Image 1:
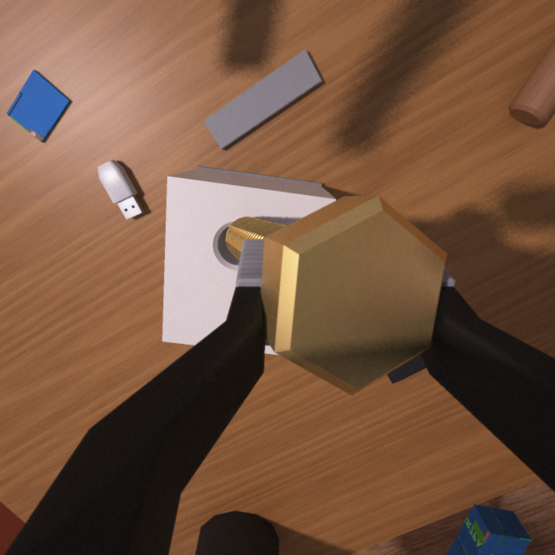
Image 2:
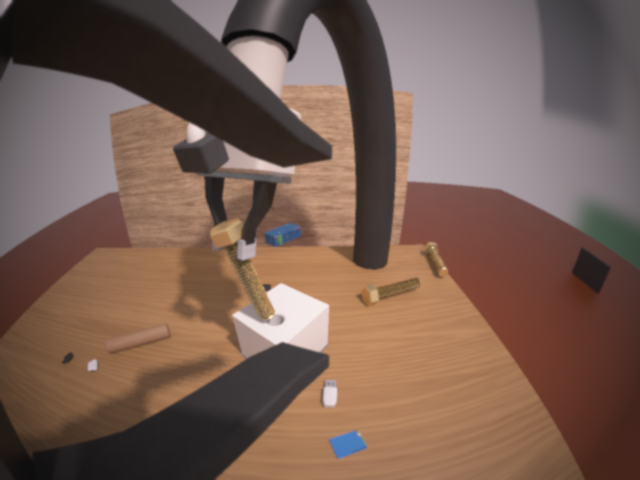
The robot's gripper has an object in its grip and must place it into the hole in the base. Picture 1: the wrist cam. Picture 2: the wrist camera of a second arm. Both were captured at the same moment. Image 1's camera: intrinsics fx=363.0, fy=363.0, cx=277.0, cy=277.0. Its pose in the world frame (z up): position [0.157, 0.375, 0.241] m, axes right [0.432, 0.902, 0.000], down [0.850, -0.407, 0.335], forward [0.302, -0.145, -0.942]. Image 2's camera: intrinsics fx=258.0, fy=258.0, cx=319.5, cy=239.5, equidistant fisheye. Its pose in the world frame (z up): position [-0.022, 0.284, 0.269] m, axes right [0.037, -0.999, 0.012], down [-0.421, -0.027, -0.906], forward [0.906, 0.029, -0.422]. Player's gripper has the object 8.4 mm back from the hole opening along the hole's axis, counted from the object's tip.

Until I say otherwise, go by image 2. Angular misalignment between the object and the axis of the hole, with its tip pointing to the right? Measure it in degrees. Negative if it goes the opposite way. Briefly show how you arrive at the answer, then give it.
Tip at (267, 314)
50 mm back along its center line: (248, 277)
If it were straight, that would be at (262, 276)
The difference has a component of 14.2 px to the left
At about 0.99 px/mm, that's 14.2 / 0.99 = 14.3 mm
Its tail end leans asin(14.3 / 50) = 17° that way, so its tip points to the right
Final answer: +17
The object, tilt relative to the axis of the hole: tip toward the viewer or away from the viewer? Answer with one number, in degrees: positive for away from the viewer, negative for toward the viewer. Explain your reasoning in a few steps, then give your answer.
Tip at (267, 314)
50 mm back along its center line: (248, 277)
If it were straight, that would be at (262, 276)
The difference has a component of 2.4 px away from the viewer
At about 0.54 px/mm, that's 2.4 / 0.54 = 4.4 mm
Its tail end leans asin(4.4 / 50) = 5° that way, so its tip points toward the viewer
Final answer: -5
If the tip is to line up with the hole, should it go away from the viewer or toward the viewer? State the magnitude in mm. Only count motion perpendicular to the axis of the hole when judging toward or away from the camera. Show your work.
Image 2: tip at (267, 314), hole at (275, 318)
Image 1: tip at (247, 238), hole at (238, 246)
Let g be the gap along the axis, d the offset away from image 2's camera, and s the offset to the right in image 2
s ≈ -7.8 mm
In image 2 it looks 5.4 mm out along the axis: 0.74 g + 0.67 d + 0.01 s = 5.4
In image 1 it looks 2.3 mm across the axis (right is positive): 0.9 d - 0.43 s = 2.3
Solving: g = 8.5 mm, d = -1.2 mm
Final answer: 1.2 mm away
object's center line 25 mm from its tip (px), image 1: (259, 244)
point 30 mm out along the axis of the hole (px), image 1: (230, 265)
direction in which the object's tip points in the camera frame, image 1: [-0.27, -0.20, 0.94]
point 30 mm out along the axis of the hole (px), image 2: (272, 297)
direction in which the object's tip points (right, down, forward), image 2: [0.29, 0.88, 0.39]
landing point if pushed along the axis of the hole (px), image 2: (268, 320)
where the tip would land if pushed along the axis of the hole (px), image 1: (248, 234)
